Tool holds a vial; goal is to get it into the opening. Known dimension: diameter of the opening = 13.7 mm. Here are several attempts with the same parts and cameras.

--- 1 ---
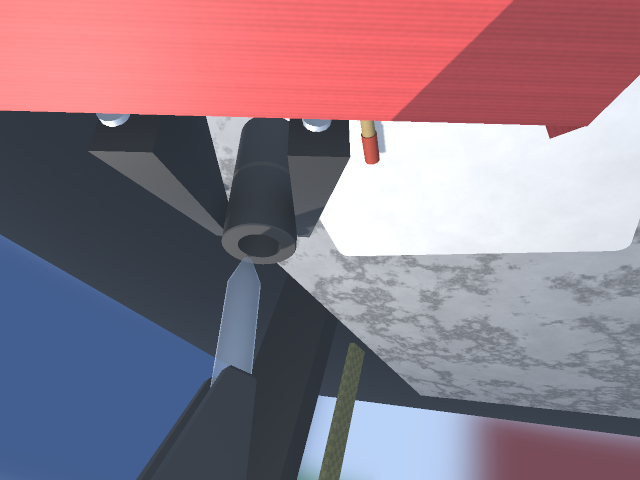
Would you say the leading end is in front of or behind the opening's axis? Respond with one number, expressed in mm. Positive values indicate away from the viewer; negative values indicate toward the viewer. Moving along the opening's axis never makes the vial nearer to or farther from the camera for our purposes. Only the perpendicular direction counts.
6.9

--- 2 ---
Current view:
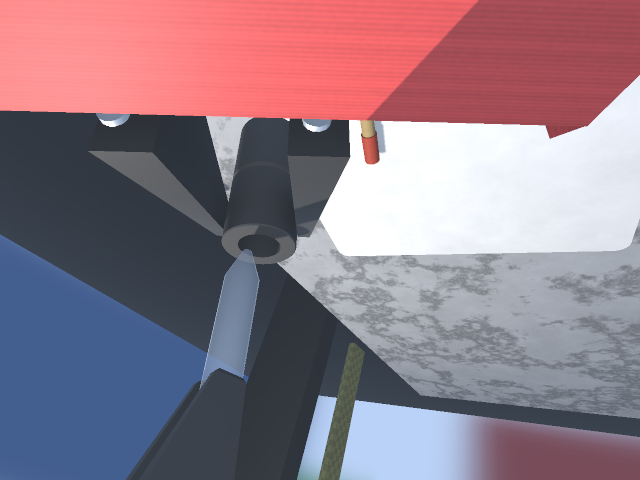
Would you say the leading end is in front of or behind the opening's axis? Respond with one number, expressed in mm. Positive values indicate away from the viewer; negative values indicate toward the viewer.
-0.6

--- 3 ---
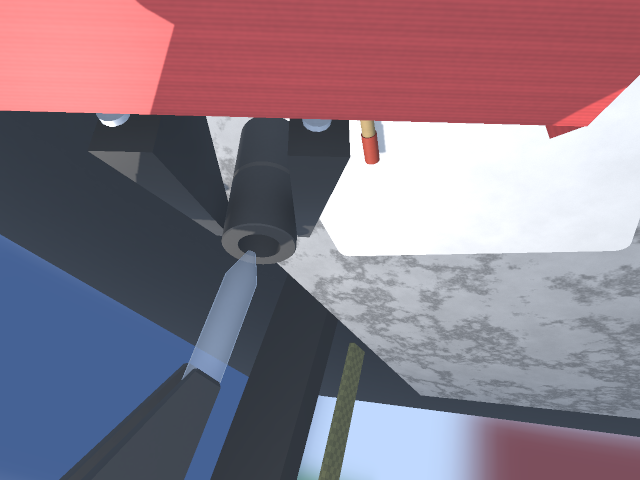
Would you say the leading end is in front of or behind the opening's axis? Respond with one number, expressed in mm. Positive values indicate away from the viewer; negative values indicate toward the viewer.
2.5

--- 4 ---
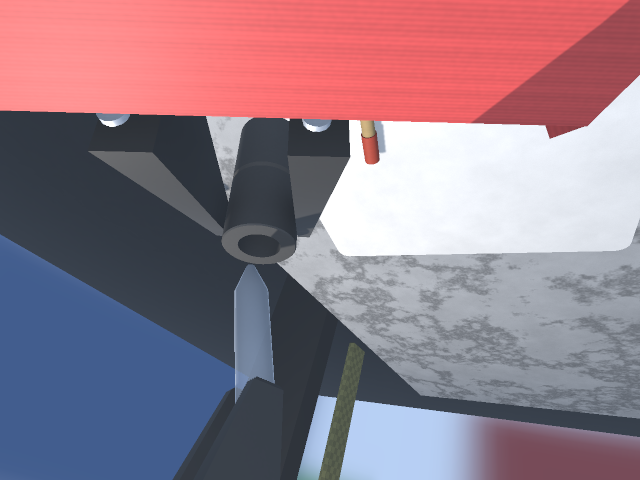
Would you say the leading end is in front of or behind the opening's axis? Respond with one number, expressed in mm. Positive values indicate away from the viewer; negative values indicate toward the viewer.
6.0

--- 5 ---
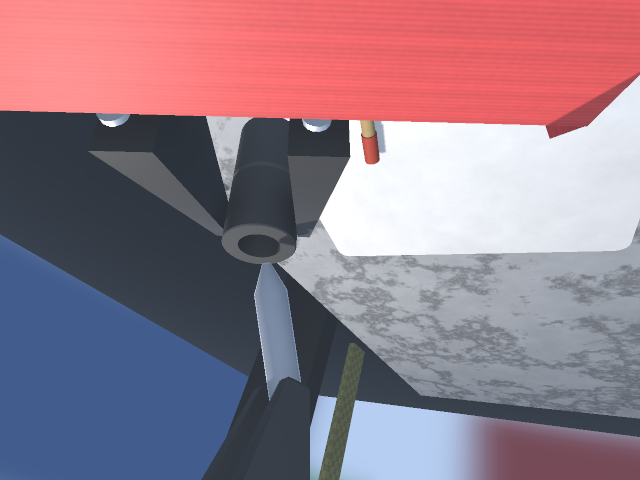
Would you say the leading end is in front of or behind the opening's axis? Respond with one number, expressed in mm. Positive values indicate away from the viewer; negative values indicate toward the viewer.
0.7

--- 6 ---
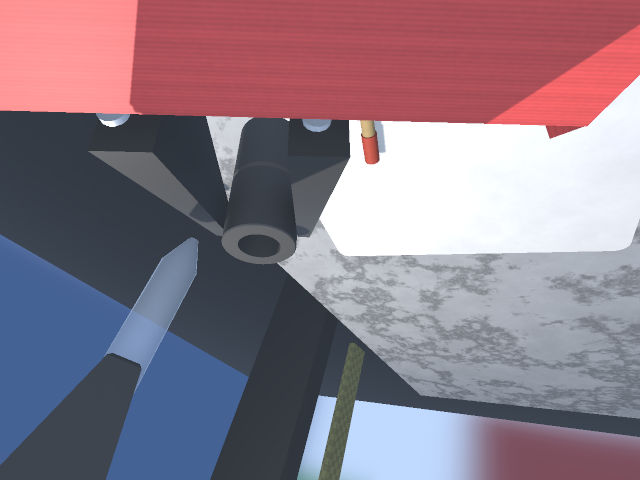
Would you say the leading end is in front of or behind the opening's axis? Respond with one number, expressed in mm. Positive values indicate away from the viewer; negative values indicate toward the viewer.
-1.9

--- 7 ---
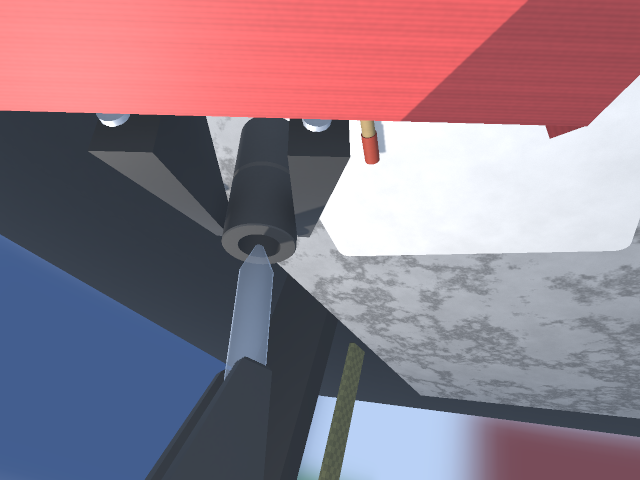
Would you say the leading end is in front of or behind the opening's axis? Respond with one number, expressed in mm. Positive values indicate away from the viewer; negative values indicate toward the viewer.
0.0

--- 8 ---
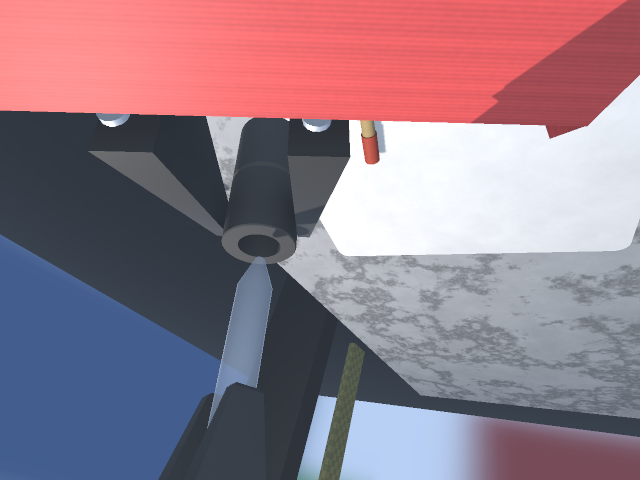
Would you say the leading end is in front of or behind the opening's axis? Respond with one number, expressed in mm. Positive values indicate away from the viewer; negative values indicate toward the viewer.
-1.9
